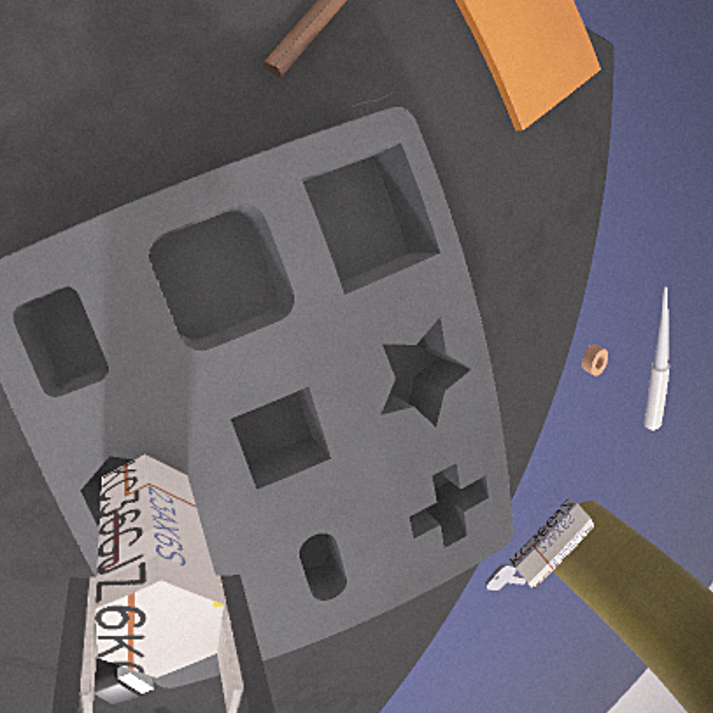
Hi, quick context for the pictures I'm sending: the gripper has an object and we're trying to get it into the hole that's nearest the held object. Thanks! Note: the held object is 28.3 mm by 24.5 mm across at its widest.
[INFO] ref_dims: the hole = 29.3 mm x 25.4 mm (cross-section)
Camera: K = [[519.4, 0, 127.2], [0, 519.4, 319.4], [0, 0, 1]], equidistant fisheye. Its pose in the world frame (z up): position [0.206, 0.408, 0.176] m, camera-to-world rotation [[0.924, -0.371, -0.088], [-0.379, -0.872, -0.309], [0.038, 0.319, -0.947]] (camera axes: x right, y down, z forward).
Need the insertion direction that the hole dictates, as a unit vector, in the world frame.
[0.00, -0.23, -0.97]

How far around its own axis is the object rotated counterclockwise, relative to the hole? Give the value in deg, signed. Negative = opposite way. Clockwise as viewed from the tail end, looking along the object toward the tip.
-22

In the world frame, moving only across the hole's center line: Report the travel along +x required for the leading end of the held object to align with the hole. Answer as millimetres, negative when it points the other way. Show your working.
Move right ≈ -4.7 mm, along [0.90, -0.42, 0.10]
Move farther from the camera ≈ 2.5 mm, along [-0.44, -0.88, 0.20]
x: -4.7 × 0.9 + 2.5 × -0.44 = -5.3 mm
Answer: -5.3

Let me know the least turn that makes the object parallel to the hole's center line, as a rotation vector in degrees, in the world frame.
[-5, -2, 1]

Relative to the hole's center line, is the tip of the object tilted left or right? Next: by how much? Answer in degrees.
4 degrees left

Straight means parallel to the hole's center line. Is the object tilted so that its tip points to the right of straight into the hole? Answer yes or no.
no

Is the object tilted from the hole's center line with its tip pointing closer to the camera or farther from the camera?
closer

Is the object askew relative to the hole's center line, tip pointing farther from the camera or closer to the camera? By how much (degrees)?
3 degrees closer

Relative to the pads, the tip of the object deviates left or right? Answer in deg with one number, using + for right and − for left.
-1

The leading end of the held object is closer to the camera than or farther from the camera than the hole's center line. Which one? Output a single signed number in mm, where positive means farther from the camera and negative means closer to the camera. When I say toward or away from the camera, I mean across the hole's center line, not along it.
-2.5

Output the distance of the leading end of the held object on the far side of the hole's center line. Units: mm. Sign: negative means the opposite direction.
-2.5
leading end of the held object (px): (144,497)
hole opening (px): (128,497)
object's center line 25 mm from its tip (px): (149,545)
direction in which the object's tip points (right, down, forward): [-0.02, -0.17, 0.98]
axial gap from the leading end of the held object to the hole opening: 4.2 mm
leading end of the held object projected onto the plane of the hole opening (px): (144,491)
